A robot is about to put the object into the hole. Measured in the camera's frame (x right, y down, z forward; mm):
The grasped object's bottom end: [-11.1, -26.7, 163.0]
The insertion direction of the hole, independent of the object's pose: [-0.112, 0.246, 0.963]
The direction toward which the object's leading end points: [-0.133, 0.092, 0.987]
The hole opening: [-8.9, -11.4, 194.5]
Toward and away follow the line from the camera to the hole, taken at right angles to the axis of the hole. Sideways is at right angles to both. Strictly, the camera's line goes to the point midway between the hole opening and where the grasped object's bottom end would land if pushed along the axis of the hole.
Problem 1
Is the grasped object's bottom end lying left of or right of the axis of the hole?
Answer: Left

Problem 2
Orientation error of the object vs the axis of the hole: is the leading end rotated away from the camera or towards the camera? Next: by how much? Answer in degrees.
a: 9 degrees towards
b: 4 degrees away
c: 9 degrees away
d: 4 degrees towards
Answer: c

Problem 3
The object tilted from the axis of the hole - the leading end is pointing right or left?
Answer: Left

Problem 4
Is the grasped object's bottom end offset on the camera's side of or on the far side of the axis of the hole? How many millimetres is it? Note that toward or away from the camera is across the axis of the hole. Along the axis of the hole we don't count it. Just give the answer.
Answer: Far side, 6.1 mm
